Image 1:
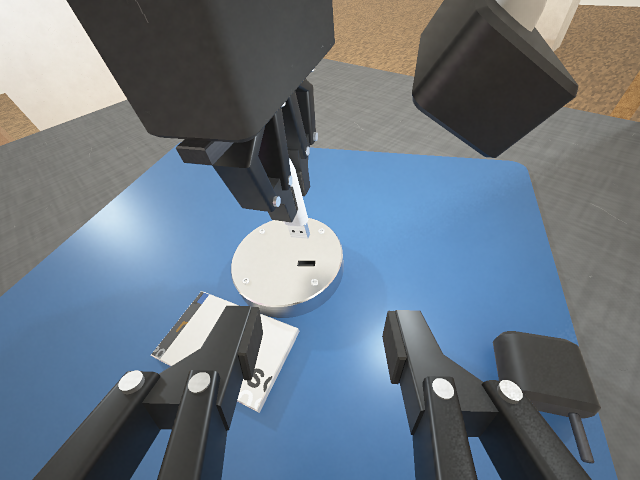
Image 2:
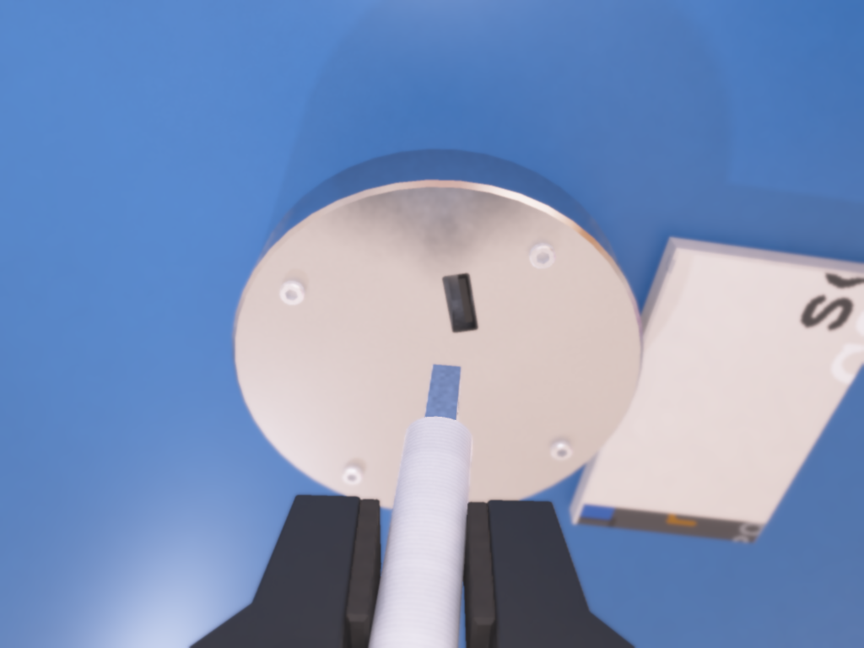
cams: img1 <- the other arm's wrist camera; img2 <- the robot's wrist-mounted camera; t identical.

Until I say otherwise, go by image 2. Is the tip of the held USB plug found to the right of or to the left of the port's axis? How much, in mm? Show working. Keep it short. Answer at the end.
Tip at (445, 392), port at (460, 303)
Gap along the axis ≈ 25.4 mm
Pushed straight in, it lands at (444, 306)
Its miss has a component of 15.8 px to the left
Scale that way ≈ 5.39 px/mm
Offset = 15.8 / 5.39 = 2.9 mm
Answer: Left, 2.9 mm
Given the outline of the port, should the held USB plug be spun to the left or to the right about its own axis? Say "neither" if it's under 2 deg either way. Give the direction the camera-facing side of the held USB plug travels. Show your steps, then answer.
Across its tip, its midline runs from (431, 391) to (460, 394)
Matched to the port, that would run from (431, 393) to (459, 392)
So it's rolled about 11° to the right
Answer: Left
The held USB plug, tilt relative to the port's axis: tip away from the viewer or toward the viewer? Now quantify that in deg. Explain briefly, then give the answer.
If it were straight, the held USB plug would be seen about 39° from end-on
It's seen about 44° from end-on
Its back end leans 44 - 39 = 5° away from the viewer, so its tip points toward the viewer
Answer: Toward, 5 deg
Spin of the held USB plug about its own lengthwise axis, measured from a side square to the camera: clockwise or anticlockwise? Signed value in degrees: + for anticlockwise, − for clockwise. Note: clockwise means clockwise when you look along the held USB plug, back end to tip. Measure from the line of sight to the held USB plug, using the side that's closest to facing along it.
3
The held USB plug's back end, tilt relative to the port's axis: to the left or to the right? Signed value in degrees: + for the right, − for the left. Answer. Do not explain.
-5
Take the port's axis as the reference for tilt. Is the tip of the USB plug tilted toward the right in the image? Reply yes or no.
yes
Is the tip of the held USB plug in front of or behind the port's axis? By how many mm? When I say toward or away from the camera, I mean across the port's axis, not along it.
Behind, 0.5 mm
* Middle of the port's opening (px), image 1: (306, 263)
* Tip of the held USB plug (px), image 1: (300, 235)
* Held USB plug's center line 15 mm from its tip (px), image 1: (295, 217)
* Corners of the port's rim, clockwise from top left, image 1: (298, 260), (315, 260), (314, 266), (297, 266)
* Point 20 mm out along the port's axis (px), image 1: (301, 244)
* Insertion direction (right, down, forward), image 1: [0.10, 0.66, 0.75]
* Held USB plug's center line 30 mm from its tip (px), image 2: (425, 564)
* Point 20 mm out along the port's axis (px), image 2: (463, 368)
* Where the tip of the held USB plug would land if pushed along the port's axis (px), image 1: (306, 259)
